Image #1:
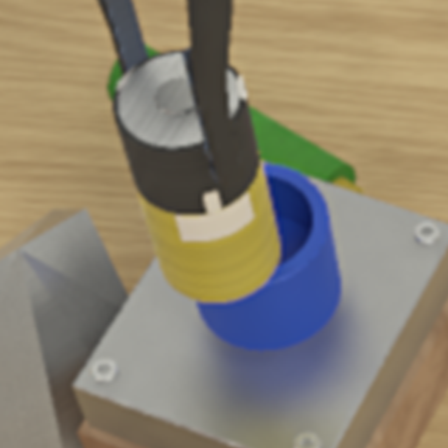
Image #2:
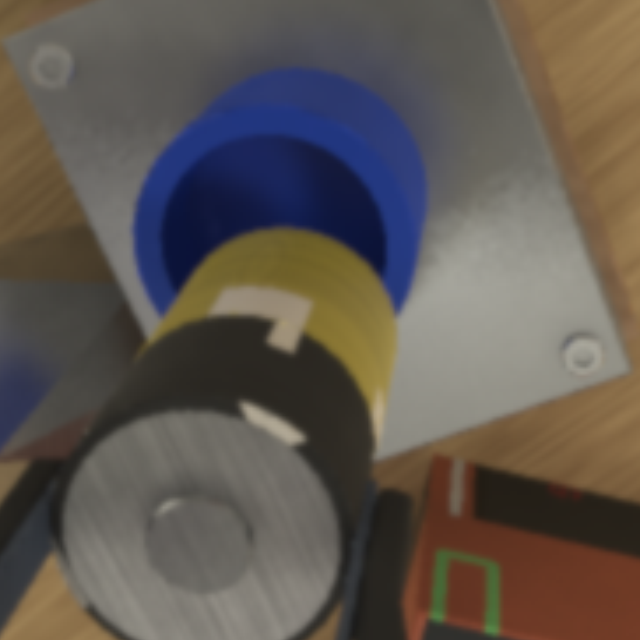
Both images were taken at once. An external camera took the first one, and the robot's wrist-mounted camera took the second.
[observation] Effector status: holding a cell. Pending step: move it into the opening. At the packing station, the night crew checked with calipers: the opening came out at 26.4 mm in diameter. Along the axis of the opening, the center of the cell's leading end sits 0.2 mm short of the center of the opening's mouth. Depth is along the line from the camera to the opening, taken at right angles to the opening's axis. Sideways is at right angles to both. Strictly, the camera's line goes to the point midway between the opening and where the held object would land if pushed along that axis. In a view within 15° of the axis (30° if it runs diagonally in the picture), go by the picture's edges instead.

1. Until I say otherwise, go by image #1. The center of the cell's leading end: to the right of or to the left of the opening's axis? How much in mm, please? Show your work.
Tip at [219, 254], opening at [253, 222]
Gap along the axis ≈ 0.2 mm
Pushed straight in, it lands at [220, 254]
Its miss has a component of 39.8 px to the left
Scale that way ≈ 4.67 px/mm
Offset = 39.8 / 4.67 = 8.5 mm
Final answer: Left, 8.5 mm

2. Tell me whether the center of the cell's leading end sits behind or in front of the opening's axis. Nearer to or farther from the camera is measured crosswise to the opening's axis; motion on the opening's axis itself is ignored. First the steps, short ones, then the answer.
Image #1: tip at [219, 254], opening at [253, 222]
Image #2: tip at [288, 334], opening at [273, 247]
Let g be the gap along the axis, d the offset away from image #1's camera, and s the offset to the right in image #1
s ≈ -8.5 mm
In image #1 it looks -5.0 mm out along the axis: 0.62 g + 0.78 d + 0.01 s = -5.0
In image #2 it looks 6.3 mm across the axis (right is positive): -1.0 d = 6.3
Solving: g = 0.0 mm, d = -6.3 mm
Final answer: In front

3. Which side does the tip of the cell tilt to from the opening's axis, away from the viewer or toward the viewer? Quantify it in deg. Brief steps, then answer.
If it were straight, the cell would be seen about 38° from end-on
It's seen about 38° from end-on
Its tail end leans 38 - 38 = 0°
Final answer: 0°
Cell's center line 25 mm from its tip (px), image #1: [200, 180]
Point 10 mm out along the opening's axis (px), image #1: [246, 194]
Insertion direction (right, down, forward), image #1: [0.03, 0.49, 0.87]
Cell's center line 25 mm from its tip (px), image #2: [252, 419]
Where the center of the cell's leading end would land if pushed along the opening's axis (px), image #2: [288, 333]

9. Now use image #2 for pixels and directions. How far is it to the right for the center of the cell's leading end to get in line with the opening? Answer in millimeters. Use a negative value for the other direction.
-5.8

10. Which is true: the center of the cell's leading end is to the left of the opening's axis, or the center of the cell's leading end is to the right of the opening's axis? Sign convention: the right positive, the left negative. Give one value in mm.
5.8

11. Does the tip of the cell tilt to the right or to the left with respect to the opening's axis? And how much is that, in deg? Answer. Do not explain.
0°
